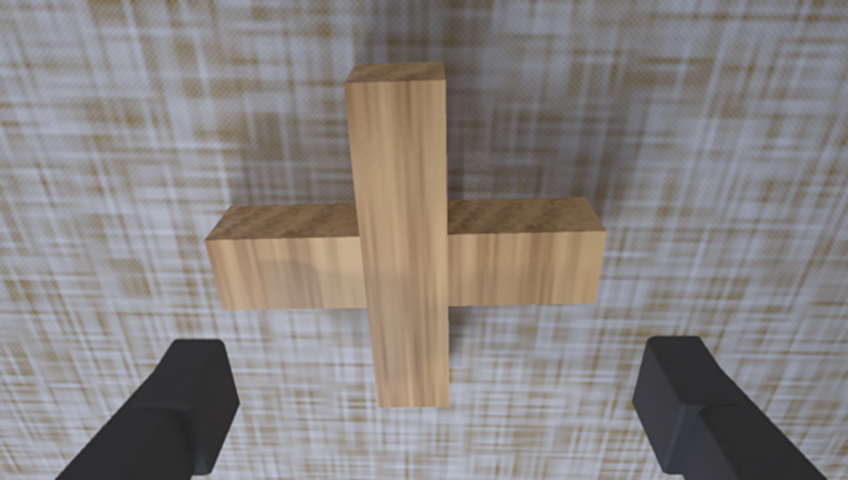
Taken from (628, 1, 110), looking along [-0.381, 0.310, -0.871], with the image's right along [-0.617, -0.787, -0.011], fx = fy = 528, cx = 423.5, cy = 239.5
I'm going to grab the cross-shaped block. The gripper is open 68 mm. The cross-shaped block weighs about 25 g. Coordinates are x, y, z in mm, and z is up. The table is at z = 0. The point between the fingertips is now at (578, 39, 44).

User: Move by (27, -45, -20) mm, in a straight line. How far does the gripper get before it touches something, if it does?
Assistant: All the way
